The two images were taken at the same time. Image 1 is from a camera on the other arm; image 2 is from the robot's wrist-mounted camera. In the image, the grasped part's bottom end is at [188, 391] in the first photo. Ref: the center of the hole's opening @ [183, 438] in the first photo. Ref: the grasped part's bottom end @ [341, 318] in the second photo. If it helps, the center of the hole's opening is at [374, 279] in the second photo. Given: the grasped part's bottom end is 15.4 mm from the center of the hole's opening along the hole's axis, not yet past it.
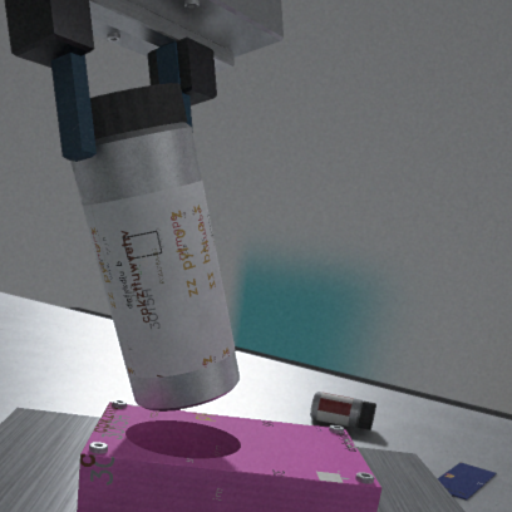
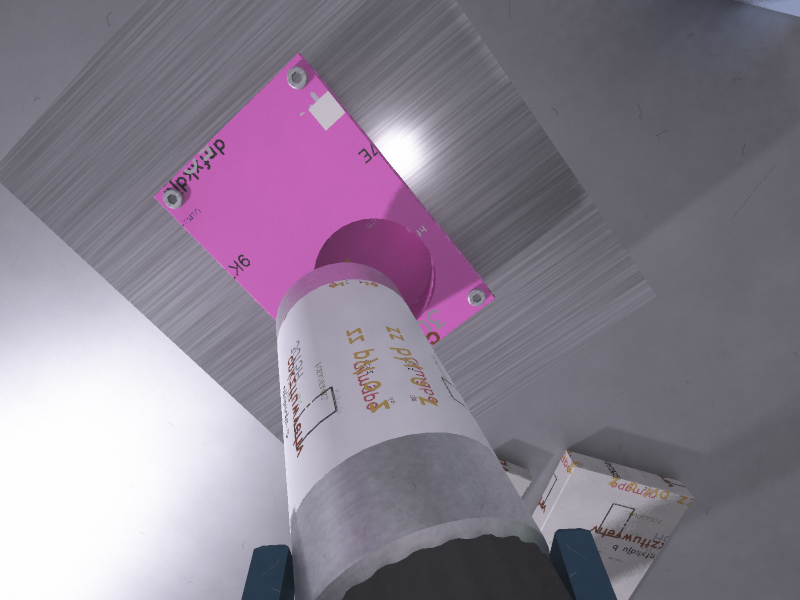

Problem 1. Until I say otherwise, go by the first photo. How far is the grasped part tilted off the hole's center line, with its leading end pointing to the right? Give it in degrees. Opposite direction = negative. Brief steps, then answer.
Leading end at [188, 391]
50 mm back along its center line: [160, 270]
If it were straight, that would be at [202, 267]
The difference has a component of 41.1 px to the left
At about 2.6 px/mm, that's 41.1 / 2.6 = 15.8 mm
Its tail end leans asin(15.8 / 50) = 18° that way, so its leading end points to the right
=> 18
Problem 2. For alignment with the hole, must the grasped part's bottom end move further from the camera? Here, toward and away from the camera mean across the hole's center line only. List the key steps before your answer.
The first photo: leading end at [188, 391], hole at [183, 438]
The second photo: leading end at [341, 318], hole at [374, 279]
Let g be the gap along the axis, d the offset away from the first photo's camera, and s the offset to the right in the first photo
s ≈ -0.3 mm
In the first photo it looks 19.2 mm out along the axis: 0.95 g + 0.31 d = 19.2
In the second photo it looks 15.5 mm out along the axis: 0.27 g + 0.74 d - 0.61 s = 15.5
Solving: g = 15.3 mm, d = 15.1 mm
=> No
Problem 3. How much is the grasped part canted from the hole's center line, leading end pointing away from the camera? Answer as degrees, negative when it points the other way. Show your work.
If it were straight, the grasped part would be seen about 76° from end-on
It's seen about 72° from end-on
Its tail end leans 76 - 72 = 4° nearer to the camera, so its leading end points further from the camera
=> 4
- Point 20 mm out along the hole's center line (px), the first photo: [189, 389]
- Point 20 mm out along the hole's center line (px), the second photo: [371, 295]
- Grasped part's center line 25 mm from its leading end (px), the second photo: [354, 359]
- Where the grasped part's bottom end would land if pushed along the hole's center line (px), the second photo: [346, 304]
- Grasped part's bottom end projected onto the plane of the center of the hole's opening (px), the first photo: [184, 427]
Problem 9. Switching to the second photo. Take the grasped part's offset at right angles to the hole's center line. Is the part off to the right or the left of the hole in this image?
The left
